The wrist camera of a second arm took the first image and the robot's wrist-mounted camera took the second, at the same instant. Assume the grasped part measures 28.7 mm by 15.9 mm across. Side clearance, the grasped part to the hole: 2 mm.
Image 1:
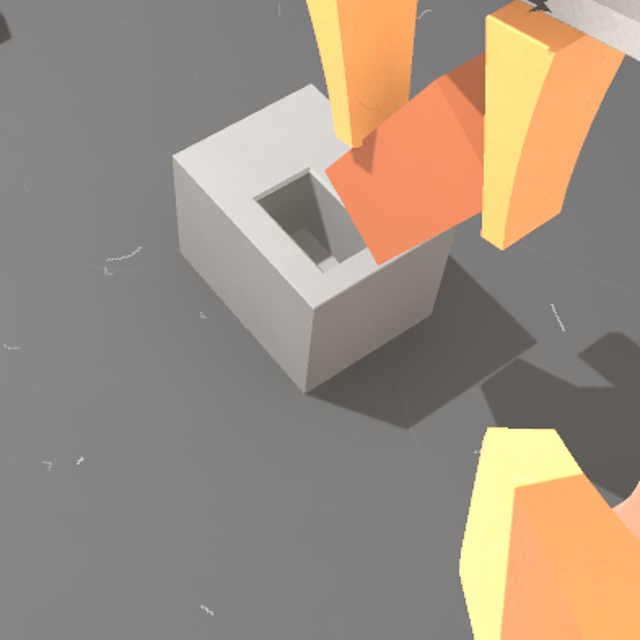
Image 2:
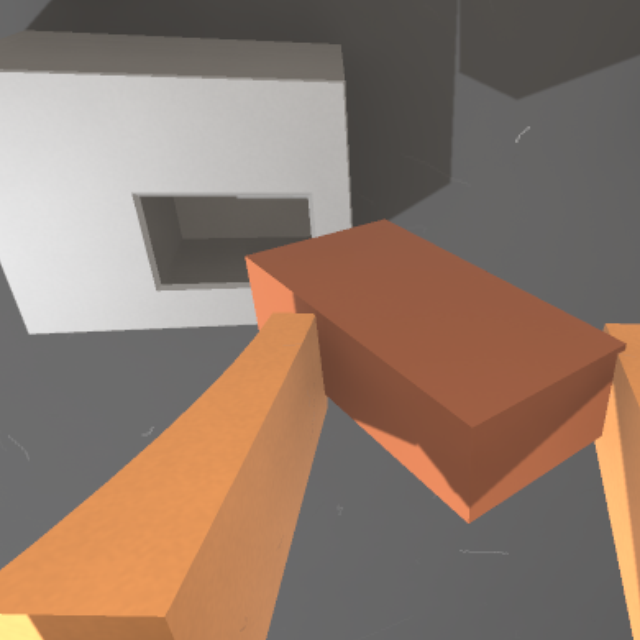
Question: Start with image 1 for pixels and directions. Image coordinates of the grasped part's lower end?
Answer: [373, 205]
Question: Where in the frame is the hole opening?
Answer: [317, 218]
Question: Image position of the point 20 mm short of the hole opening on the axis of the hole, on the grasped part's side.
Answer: [322, 169]
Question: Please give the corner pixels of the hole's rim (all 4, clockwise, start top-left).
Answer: [256, 198], [309, 169], [378, 238], [324, 270]
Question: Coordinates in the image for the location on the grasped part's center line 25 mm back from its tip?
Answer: [419, 175]
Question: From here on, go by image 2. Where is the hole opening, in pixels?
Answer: [232, 242]
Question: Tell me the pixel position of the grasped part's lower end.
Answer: [324, 275]
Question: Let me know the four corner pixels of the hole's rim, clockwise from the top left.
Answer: [138, 197], [307, 197], [315, 281], [160, 286]
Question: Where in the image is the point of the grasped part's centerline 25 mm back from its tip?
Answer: [402, 328]
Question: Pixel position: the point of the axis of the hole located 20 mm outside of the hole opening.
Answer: [219, 286]
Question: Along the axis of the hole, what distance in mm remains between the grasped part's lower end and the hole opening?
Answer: 21.6 mm
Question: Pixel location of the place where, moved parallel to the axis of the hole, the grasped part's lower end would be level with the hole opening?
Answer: [324, 230]
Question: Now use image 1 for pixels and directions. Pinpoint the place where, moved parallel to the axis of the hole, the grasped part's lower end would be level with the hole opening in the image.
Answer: [364, 257]
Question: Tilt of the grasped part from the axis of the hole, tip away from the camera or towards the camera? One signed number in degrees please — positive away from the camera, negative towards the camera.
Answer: 21.7
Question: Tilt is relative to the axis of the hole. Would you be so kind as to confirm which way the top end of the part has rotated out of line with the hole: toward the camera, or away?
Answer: Toward
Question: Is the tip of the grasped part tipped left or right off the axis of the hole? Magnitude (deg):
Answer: 22.0 deg left
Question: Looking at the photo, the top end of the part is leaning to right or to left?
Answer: right
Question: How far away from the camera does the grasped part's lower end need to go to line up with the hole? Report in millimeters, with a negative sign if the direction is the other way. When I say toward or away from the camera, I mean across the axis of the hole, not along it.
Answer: 12.1
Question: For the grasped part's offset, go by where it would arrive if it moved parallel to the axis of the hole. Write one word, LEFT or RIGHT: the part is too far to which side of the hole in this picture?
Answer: RIGHT
